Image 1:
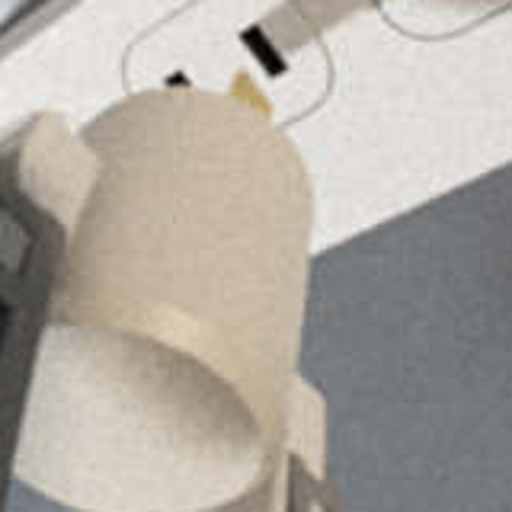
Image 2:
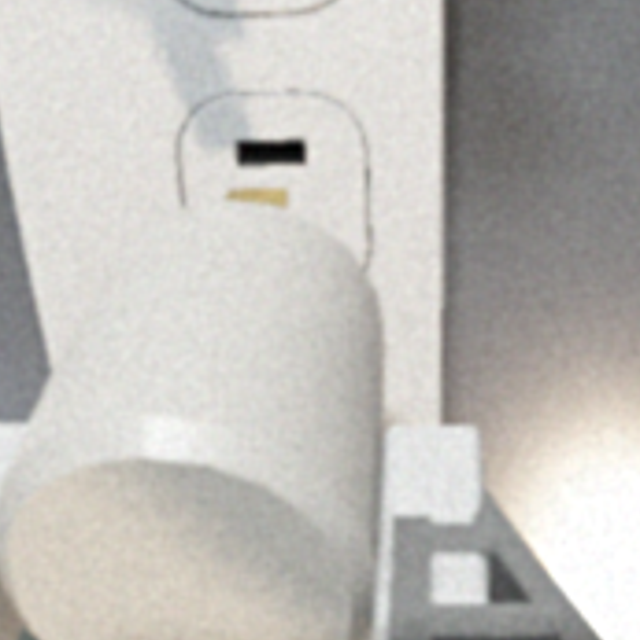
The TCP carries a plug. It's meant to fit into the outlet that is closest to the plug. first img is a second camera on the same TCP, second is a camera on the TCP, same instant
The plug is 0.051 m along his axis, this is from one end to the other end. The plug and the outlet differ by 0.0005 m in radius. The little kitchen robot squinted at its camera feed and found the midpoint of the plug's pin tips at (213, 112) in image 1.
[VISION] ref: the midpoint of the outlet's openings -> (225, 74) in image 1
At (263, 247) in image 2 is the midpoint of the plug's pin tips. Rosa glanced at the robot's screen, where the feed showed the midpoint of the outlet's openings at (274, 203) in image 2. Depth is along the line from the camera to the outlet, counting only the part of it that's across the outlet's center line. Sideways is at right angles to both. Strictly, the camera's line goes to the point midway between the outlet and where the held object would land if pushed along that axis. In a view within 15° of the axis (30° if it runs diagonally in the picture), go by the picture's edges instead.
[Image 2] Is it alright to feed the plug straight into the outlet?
Yes. It's lined up and straight, so push it straight in.
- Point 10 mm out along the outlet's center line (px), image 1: (212, 110)
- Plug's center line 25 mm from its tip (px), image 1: (172, 235)
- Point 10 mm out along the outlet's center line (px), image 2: (264, 242)
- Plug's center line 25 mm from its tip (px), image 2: (229, 379)
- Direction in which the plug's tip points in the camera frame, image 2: [-0.02, -0.57, 0.82]
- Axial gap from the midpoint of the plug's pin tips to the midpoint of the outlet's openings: 10.7 mm
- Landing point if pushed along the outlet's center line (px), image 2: (275, 205)
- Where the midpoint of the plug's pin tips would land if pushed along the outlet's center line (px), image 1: (226, 73)

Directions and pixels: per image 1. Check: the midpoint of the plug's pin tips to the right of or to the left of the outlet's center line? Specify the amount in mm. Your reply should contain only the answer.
0.1 mm right

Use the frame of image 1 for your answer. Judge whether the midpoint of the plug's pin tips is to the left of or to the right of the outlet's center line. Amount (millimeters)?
0.1 mm right
